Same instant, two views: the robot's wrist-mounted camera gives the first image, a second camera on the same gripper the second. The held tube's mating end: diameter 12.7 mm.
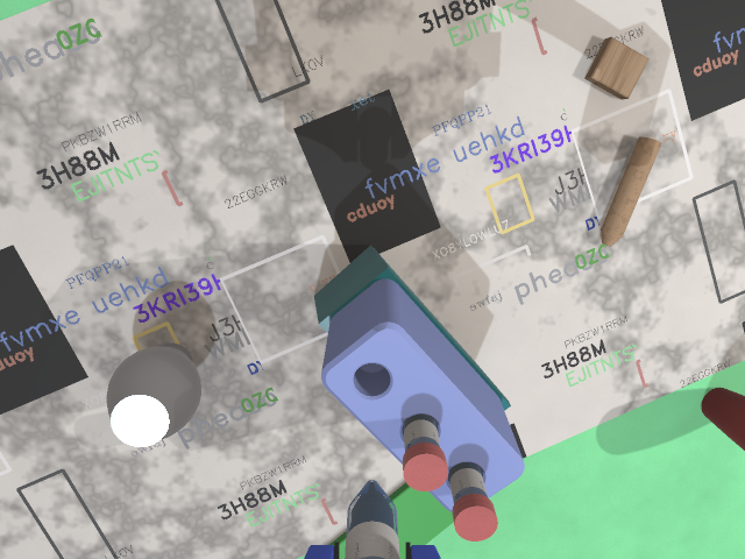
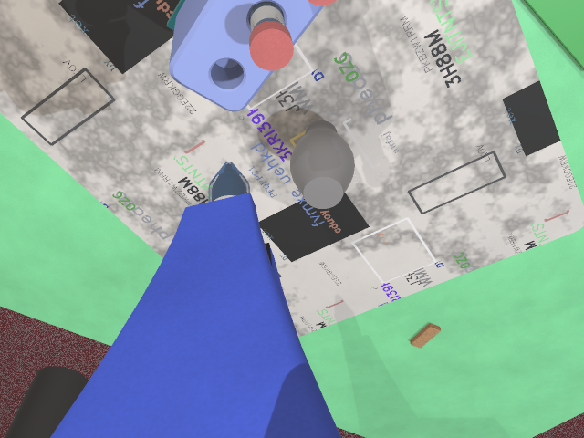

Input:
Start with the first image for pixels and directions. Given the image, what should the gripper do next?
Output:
It's lined up and straight, so guide it straight in.
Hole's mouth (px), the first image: (371, 381)
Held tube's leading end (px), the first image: (372, 484)
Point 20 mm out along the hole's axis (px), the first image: (371, 410)
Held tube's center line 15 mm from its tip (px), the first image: (372, 522)
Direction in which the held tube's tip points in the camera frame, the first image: [0.00, -0.33, 0.94]
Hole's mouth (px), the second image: (227, 75)
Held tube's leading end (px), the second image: (228, 165)
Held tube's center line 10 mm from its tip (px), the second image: (229, 185)
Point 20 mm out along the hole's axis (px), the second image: (228, 101)
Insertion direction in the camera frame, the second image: [-0.11, -0.71, 0.70]
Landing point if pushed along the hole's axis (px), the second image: (226, 75)
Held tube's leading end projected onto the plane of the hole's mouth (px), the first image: (372, 380)
